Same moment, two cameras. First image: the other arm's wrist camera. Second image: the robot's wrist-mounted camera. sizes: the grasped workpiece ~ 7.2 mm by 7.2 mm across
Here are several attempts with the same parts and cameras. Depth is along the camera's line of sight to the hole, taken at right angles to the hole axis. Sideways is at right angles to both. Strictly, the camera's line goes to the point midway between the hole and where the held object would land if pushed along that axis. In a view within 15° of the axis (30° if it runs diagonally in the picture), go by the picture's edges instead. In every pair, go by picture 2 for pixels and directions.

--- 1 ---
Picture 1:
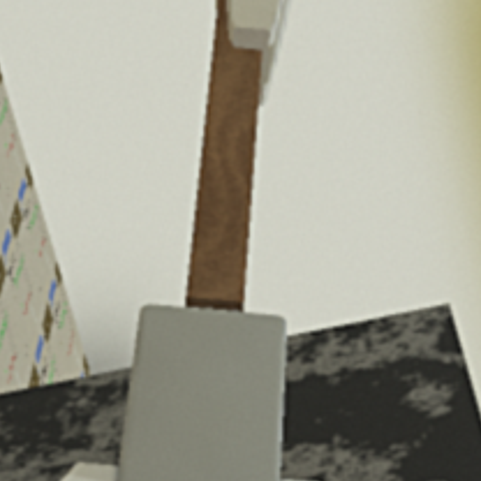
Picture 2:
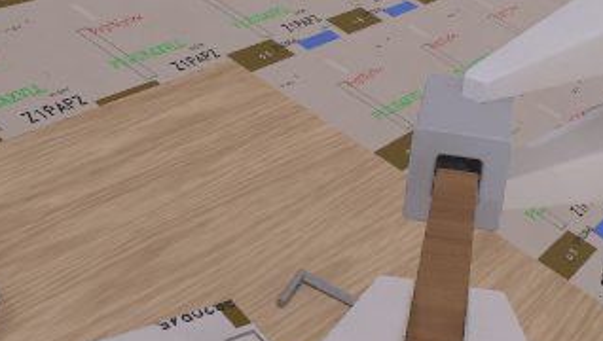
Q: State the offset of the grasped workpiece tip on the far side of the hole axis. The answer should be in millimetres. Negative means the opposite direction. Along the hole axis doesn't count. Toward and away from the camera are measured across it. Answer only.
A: 0.0
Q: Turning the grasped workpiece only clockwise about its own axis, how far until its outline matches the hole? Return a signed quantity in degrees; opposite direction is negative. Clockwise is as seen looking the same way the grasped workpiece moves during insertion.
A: 0
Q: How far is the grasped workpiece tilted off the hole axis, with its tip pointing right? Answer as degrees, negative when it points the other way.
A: 0
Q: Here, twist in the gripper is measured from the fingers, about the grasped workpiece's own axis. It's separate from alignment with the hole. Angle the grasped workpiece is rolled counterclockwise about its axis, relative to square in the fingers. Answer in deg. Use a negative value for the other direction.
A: 0
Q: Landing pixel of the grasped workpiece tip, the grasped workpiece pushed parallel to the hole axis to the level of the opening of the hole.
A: (456, 179)

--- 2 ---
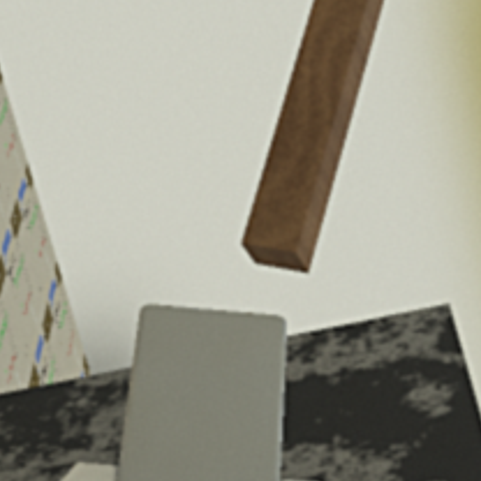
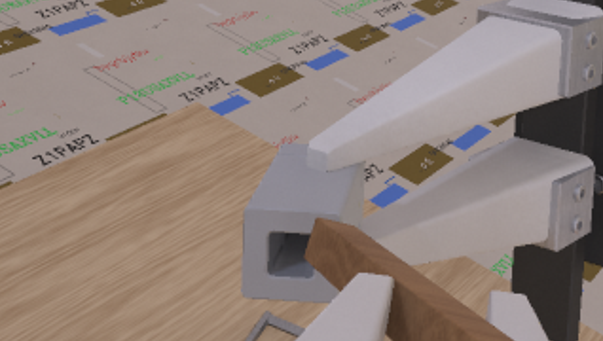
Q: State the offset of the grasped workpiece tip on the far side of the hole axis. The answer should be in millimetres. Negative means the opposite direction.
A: -9.0
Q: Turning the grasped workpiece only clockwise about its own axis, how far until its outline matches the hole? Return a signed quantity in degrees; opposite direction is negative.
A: -16
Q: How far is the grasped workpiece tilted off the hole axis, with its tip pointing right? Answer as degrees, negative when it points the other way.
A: -17
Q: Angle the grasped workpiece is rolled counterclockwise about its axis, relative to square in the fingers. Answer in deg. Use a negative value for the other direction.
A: -9
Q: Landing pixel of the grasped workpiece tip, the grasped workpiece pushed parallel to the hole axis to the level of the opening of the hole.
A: (337, 222)

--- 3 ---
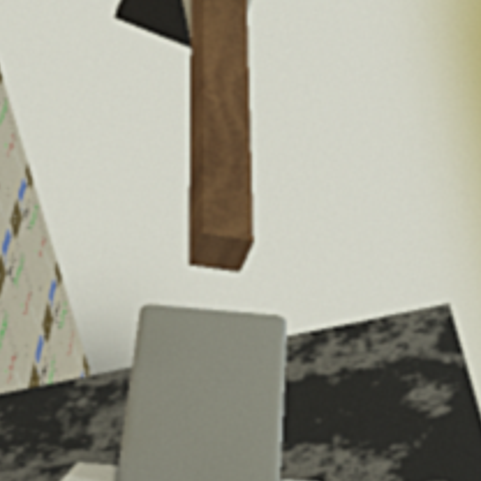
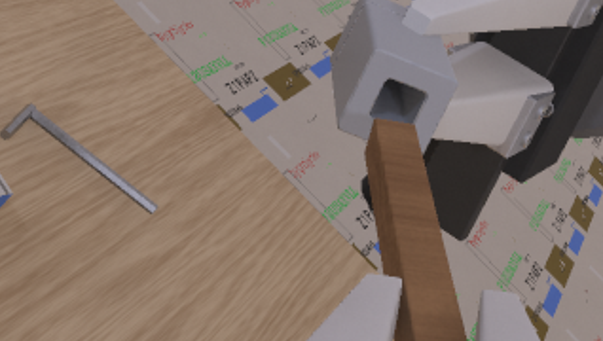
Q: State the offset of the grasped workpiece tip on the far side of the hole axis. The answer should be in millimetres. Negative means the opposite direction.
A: -2.3
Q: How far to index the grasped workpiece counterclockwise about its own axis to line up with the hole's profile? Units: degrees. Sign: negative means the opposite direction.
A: -11
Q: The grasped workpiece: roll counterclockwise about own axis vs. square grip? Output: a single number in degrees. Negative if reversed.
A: -9
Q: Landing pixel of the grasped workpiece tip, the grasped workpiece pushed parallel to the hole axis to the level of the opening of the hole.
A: (381, 97)
